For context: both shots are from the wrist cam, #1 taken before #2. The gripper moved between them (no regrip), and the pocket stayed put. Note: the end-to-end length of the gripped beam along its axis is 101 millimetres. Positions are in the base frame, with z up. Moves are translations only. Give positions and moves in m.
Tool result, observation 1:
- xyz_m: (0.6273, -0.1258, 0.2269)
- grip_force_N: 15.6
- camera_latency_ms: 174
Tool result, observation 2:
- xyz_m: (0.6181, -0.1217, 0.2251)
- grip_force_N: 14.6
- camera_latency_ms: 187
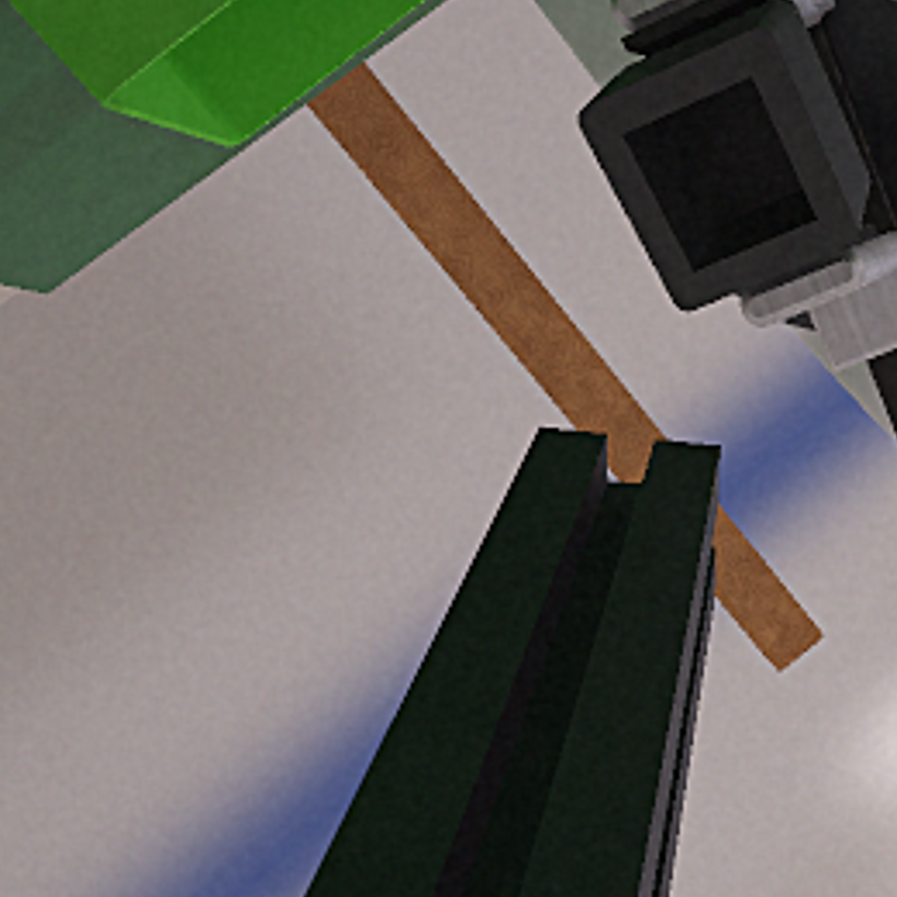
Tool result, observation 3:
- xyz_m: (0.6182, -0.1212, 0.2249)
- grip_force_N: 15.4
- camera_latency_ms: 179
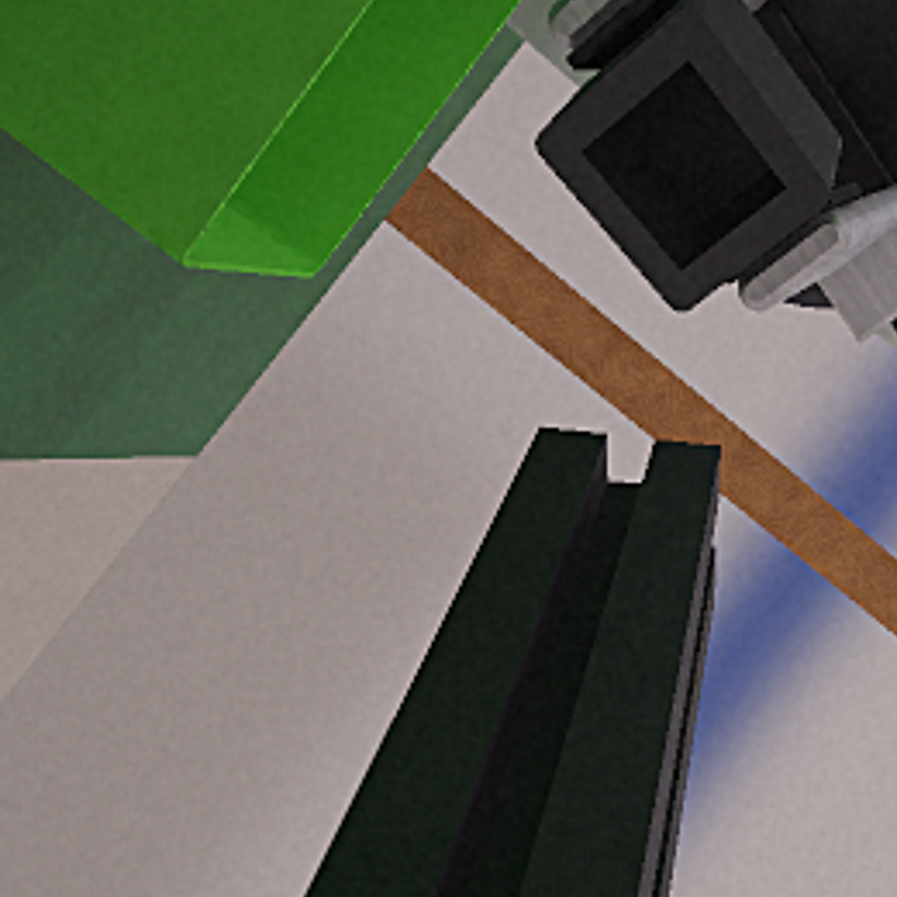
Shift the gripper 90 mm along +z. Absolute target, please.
(0.6182, -0.1212, 0.3149)

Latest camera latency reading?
179 ms
